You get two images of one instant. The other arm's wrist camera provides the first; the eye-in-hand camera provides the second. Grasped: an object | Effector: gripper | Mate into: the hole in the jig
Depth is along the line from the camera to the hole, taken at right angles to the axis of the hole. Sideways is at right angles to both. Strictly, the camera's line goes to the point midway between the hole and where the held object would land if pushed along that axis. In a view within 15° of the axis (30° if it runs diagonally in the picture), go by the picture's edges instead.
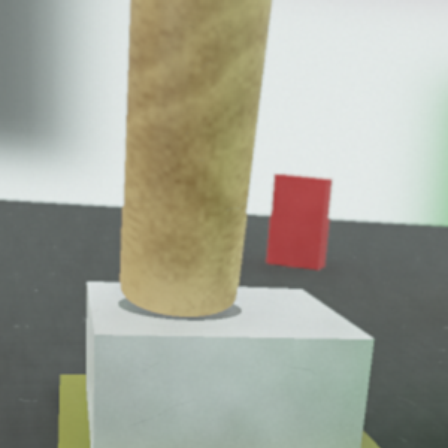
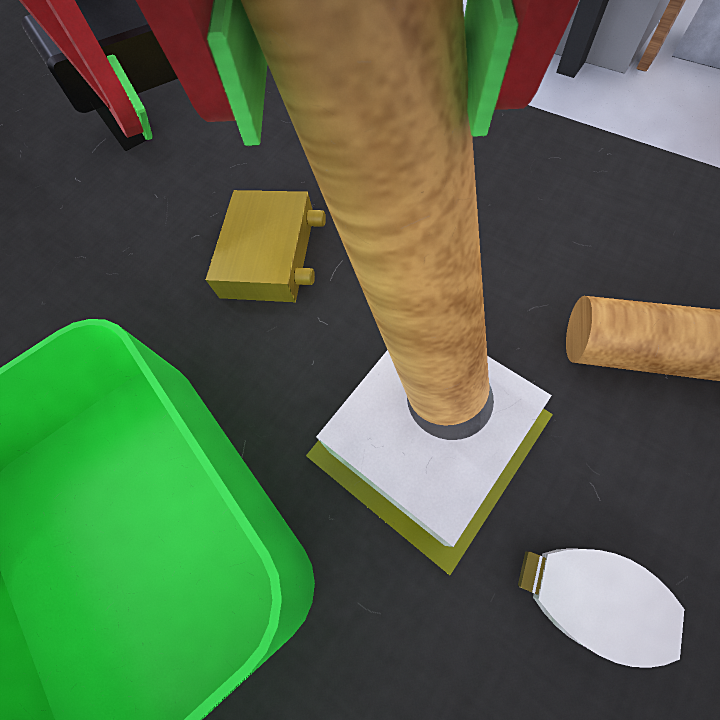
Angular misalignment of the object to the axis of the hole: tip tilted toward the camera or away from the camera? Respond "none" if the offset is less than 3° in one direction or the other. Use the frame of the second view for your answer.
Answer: toward
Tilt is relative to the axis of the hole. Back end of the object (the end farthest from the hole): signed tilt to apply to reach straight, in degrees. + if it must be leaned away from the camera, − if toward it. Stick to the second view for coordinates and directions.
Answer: -5°
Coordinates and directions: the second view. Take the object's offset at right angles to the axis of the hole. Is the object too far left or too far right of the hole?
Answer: left
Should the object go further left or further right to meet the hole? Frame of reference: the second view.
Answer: right
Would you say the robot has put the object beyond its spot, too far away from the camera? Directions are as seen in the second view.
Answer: Yes
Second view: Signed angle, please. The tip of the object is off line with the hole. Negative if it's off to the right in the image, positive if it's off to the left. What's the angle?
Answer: -14°
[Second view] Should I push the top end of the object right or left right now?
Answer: Right
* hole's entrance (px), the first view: [180, 306]
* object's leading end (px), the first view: [179, 289]
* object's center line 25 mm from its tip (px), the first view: [187, 186]
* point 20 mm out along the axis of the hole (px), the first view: [184, 222]
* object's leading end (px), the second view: [447, 387]
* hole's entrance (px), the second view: [449, 397]
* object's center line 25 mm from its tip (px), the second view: [437, 346]
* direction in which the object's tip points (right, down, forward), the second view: [0.28, 0.53, 0.80]
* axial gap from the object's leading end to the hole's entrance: 4.5 mm
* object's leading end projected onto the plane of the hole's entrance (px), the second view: [446, 392]
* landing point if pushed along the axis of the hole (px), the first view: [178, 308]
